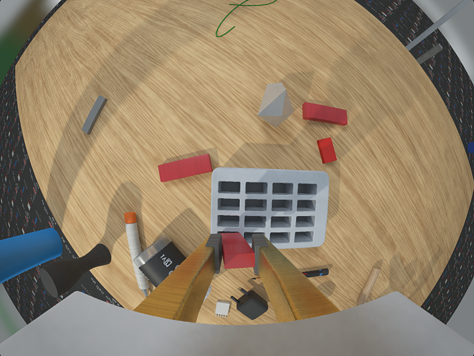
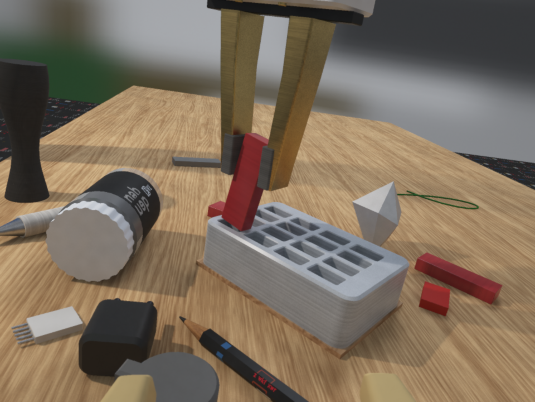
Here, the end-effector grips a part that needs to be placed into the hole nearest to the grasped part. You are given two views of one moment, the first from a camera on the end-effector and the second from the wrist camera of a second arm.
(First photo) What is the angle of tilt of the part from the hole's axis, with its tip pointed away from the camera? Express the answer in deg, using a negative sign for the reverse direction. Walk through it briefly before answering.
Tip at (230, 238)
50 mm back along its center line: (236, 253)
If it were straight, that would be at (227, 256)
The difference has a component of 4.0 px toward the camera
At about 1.13 px/mm, that's 4.0 / 1.13 = 3.5 mm
Its back end leans asin(3.5 / 50) = 4° that way, so its tip points away from the camera
Final answer: 4
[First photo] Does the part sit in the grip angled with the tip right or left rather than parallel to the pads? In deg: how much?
left, 8 degrees
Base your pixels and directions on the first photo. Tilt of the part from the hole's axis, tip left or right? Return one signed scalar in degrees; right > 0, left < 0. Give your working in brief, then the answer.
Tip at (230, 238)
50 mm back along its center line: (236, 253)
If it were straight, that would be at (227, 256)
The difference has a component of 8.2 px right
At about 1.26 px/mm, that's 8.2 / 1.26 = 6.5 mm
Its back end leans asin(6.5 / 50) = 7° that way, so its tip points left
Final answer: -7
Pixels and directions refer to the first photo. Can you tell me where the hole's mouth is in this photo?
(228, 237)
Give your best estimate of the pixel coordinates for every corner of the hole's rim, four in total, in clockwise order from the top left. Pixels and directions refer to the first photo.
(217, 231), (239, 232), (238, 243), (217, 242)
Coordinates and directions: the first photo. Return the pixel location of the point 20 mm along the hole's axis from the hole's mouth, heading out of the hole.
(227, 243)
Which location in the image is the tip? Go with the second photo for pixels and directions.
(236, 223)
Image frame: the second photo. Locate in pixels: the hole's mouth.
(233, 224)
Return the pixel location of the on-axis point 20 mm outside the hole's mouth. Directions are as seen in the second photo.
(237, 199)
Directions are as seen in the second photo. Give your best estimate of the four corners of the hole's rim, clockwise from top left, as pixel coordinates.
(217, 220), (229, 217), (250, 228), (238, 231)
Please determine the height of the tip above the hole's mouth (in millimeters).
1.9 mm
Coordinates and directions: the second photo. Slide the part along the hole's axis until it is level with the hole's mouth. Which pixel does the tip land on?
(235, 225)
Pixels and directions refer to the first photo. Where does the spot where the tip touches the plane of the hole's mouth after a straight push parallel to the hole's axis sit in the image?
(230, 237)
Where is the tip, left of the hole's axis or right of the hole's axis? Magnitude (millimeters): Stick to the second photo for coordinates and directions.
right, 1.7 mm
